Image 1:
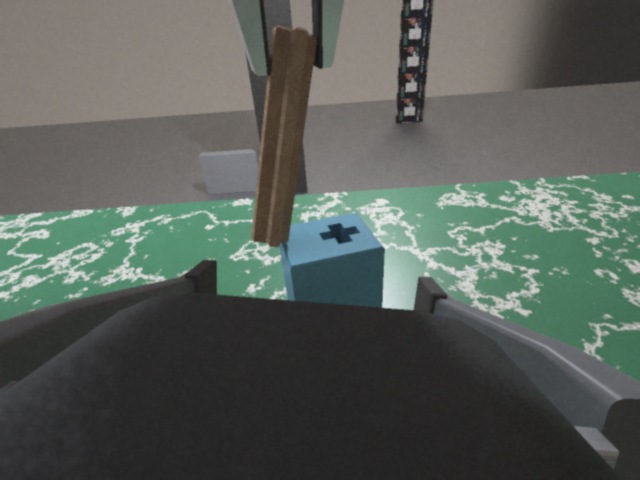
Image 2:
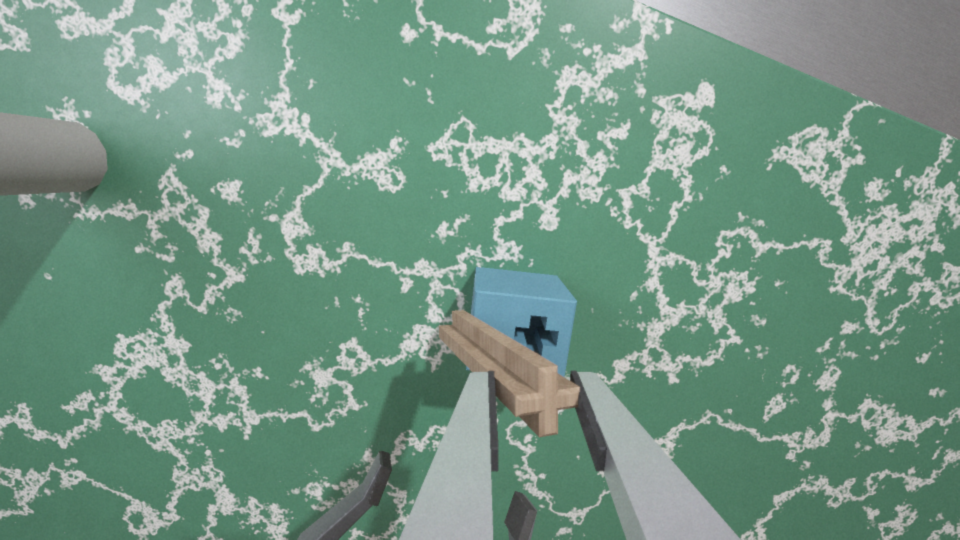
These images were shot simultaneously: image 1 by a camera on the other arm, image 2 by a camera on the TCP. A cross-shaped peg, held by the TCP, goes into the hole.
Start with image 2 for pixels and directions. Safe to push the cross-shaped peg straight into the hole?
Not yet. Tilt the cross-shaped peg's back end 18° left and 6° away from the camera, pivoting on its tip. Twist it 6° clockwise, as seen from its back end. Move the cross-shaped peg 39.0 mm right and 9.6 mm away from the camera. Then guide it straight in.
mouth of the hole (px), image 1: (339, 232)
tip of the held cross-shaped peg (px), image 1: (269, 241)
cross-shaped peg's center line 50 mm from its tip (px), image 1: (281, 148)
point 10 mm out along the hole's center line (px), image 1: (339, 217)
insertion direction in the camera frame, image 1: [0.06, 0.83, 0.55]
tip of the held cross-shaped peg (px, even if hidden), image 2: (457, 329)
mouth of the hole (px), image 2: (536, 336)
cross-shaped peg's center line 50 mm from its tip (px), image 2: (489, 354)
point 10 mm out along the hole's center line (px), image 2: (538, 344)
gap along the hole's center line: 2.9 mm
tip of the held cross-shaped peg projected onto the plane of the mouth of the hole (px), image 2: (457, 327)
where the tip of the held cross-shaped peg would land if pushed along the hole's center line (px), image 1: (270, 246)
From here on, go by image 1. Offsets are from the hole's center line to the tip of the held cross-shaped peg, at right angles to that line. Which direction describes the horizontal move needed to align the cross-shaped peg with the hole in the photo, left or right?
Right
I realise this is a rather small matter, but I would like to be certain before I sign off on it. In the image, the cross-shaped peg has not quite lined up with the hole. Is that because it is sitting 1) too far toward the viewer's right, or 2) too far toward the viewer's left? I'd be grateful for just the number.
2
